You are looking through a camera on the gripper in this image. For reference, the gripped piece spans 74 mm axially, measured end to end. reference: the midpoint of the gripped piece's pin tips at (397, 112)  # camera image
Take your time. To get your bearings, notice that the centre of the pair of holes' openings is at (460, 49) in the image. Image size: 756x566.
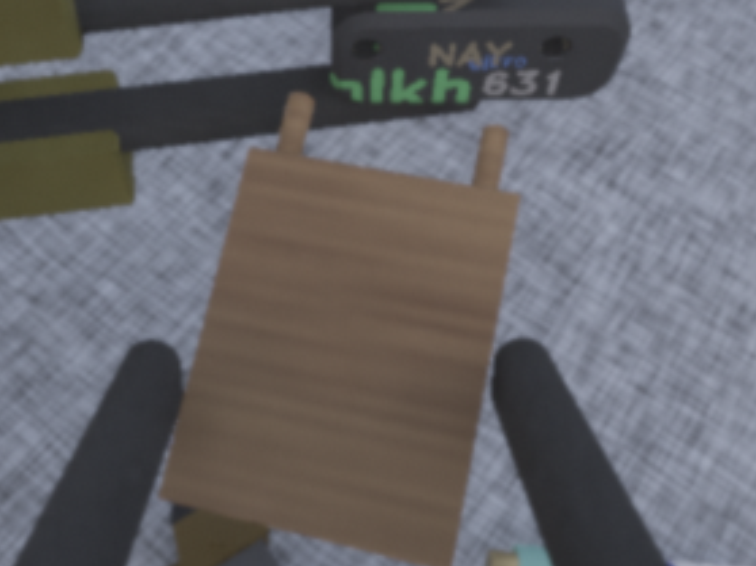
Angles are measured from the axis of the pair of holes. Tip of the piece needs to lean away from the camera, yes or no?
Yes
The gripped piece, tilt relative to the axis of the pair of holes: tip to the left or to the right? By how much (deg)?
15 degrees right
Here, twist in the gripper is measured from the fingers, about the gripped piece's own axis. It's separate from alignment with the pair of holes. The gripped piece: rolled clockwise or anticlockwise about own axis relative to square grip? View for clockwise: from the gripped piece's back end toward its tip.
anticlockwise
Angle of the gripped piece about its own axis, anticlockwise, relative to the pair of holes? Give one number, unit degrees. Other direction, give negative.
+4
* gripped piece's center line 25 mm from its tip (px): (368, 243)
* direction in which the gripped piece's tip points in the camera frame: [0.22, -0.95, 0.22]
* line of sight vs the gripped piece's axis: 68 degrees
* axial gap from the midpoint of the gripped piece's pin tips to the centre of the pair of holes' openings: 15 mm
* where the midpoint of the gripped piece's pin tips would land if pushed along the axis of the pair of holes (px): (394, 50)
